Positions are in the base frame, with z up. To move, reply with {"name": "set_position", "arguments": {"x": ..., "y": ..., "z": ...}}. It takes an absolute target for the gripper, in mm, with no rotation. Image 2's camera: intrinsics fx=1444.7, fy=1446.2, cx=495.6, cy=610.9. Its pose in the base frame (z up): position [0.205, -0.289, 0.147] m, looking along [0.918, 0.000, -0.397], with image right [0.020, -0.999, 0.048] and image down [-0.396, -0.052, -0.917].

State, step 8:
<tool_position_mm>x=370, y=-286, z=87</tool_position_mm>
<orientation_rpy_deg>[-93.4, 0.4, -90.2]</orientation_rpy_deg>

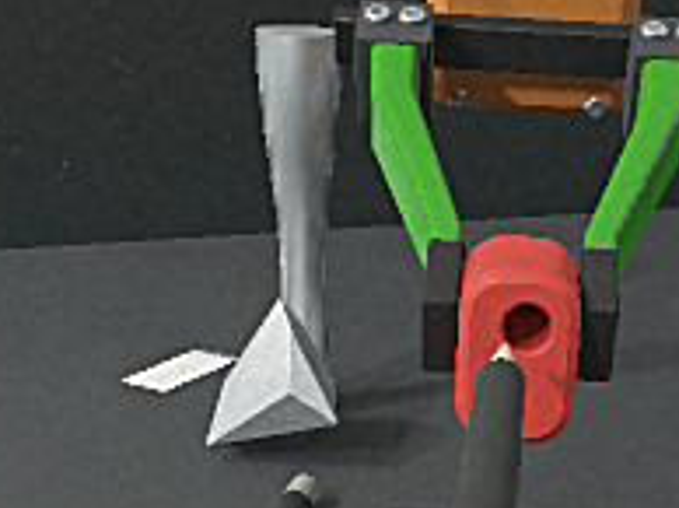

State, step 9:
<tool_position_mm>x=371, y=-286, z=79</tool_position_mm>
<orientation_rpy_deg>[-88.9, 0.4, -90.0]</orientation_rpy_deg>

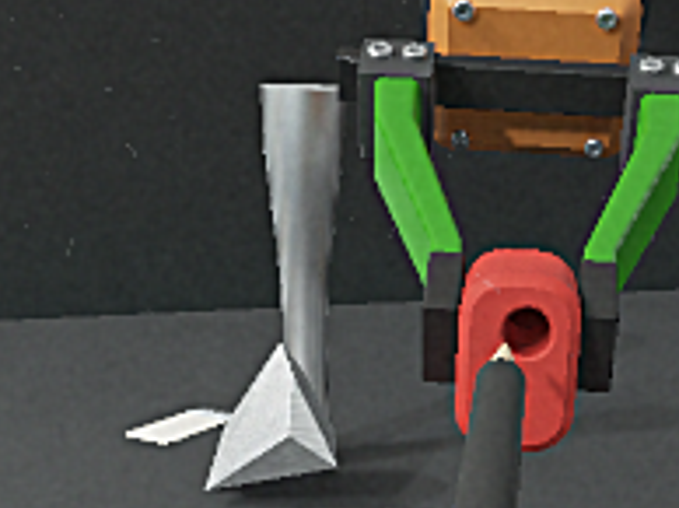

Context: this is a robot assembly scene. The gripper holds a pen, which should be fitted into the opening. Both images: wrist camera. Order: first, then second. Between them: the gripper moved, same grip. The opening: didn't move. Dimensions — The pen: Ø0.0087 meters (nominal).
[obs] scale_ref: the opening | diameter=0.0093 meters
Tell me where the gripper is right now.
x=371, y=-286, z=79
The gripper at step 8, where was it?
x=370, y=-286, z=87
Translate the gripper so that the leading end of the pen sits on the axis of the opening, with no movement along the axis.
{"name": "set_position", "arguments": {"x": 371, "y": -290, "z": 79}}
